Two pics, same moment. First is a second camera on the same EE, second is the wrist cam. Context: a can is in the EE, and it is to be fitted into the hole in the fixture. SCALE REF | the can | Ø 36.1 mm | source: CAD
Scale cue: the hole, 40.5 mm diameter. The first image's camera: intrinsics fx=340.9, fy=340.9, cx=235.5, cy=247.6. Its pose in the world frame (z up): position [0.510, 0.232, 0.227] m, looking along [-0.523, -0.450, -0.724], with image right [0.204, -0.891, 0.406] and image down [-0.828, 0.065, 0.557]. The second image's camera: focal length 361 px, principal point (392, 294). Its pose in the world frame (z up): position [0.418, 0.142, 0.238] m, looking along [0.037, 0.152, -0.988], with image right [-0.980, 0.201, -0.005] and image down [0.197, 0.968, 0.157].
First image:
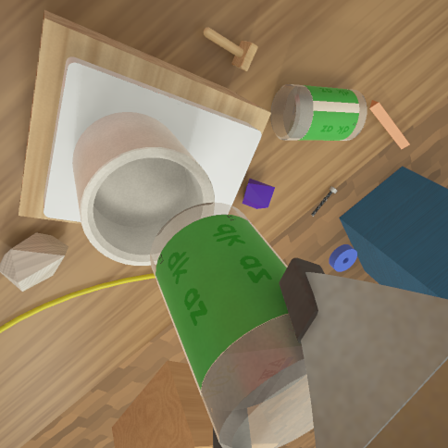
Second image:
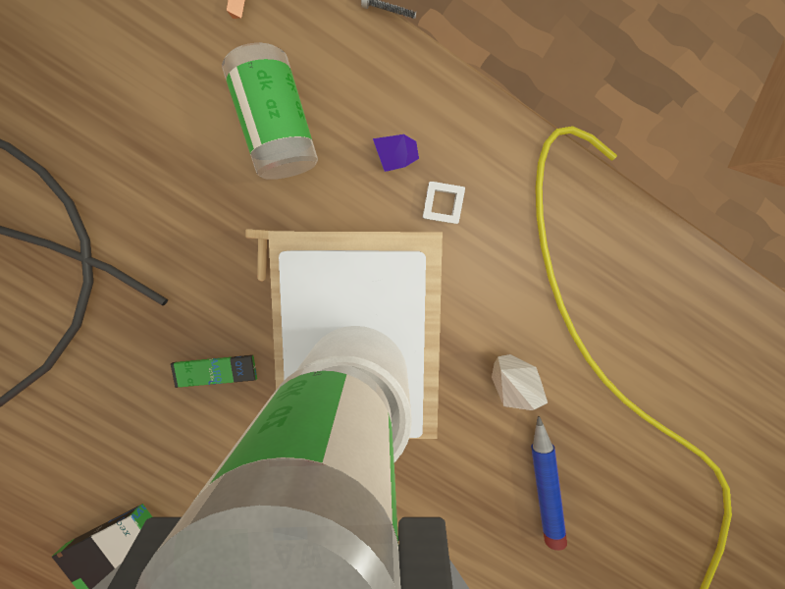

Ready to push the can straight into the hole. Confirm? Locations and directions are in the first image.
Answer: No. Tilt the can's back end 2° closer to the camera, pivoting on its leading end. Move the can 9.4 mm left and 7.4 mm closer to the camera. Then slide it straight in.
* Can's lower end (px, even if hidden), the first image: (201, 245)
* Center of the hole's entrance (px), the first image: (153, 212)
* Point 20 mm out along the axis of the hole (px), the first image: (167, 242)
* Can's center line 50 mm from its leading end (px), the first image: (273, 367)
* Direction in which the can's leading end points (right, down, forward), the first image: [-0.42, -0.59, 0.69]
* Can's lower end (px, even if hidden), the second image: (330, 418)
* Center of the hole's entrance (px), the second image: (343, 421)
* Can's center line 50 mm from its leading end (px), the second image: (286, 566)
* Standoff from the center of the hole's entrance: 20.7 mm
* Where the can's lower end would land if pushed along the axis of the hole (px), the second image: (340, 389)
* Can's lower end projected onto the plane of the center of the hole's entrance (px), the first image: (183, 216)
